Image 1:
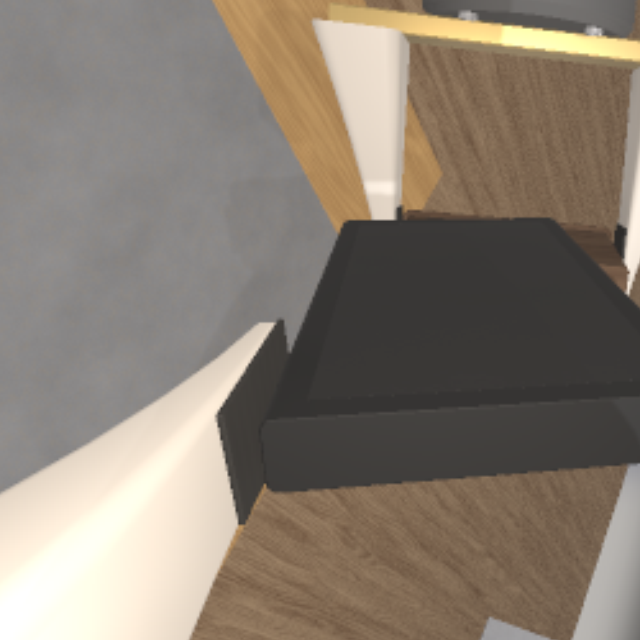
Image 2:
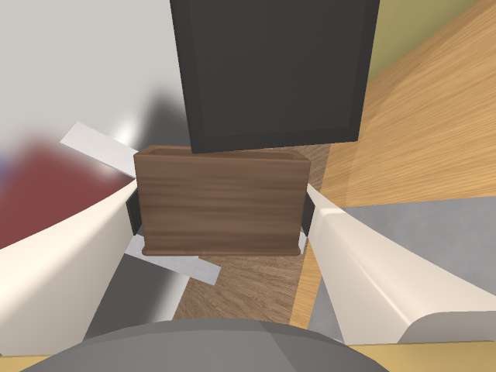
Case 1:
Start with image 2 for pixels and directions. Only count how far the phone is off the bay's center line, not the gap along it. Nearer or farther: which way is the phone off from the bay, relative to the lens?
Nearer

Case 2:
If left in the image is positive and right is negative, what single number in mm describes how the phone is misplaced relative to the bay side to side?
-18.7 mm

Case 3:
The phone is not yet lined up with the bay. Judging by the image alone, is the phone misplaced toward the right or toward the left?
Toward the right

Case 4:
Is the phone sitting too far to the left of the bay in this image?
No

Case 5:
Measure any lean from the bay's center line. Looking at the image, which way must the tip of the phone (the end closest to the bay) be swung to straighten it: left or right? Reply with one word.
left

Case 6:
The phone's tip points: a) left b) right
b

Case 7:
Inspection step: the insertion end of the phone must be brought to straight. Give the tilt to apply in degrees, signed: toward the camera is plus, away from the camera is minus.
3°

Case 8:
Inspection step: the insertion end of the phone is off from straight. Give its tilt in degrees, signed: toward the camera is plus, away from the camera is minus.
-3°

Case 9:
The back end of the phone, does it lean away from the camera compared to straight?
No
